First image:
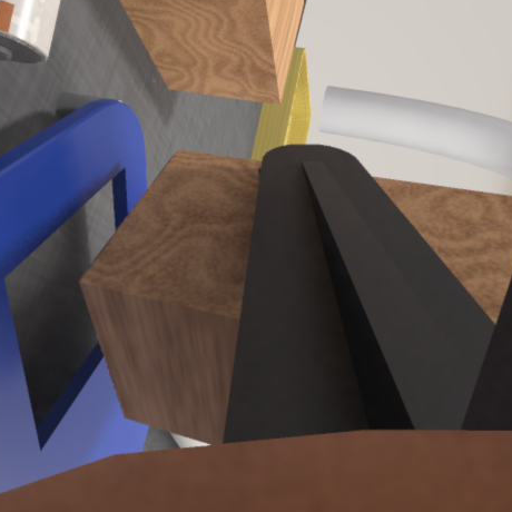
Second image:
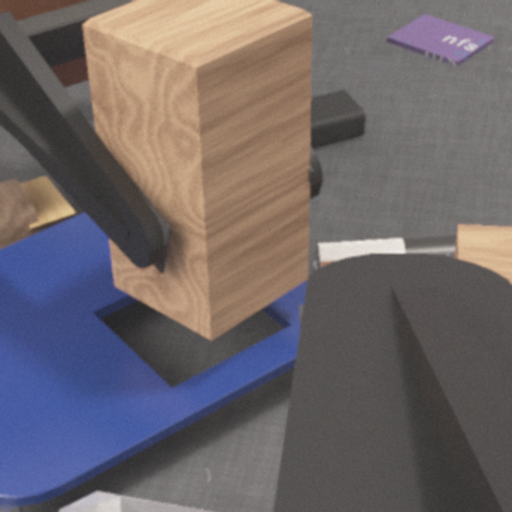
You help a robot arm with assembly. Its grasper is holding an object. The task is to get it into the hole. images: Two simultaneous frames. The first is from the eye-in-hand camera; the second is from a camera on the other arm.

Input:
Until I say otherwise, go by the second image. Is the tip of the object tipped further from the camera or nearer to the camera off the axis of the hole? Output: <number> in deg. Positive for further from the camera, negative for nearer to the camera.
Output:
-4.2

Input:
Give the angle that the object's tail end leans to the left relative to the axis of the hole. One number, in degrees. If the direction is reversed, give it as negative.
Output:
-0.9

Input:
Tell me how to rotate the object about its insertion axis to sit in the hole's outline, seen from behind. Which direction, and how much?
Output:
Clockwise, 9.6 degrees

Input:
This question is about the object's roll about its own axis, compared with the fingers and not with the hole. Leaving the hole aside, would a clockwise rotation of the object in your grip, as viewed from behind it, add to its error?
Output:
No
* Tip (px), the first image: (146, 280)
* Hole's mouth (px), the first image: (85, 300)
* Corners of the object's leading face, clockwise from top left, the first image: (170, 157), (188, 279), (120, 406), (78, 280)
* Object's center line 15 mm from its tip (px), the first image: (224, 297)
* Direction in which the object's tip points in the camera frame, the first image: [-0.94, -0.16, 0.29]
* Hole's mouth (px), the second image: (190, 318)
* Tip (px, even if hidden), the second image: (211, 286)
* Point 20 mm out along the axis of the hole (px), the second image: (185, 255)
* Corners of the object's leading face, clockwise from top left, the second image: (121, 289), (211, 239), (301, 283), (211, 340)
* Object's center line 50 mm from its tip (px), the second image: (201, 97)
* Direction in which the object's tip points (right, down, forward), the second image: [0.04, 0.75, 0.66]
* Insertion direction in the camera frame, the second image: [0.05, 0.70, 0.71]
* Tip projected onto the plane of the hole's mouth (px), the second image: (213, 318)
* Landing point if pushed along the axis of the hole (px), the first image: (93, 268)
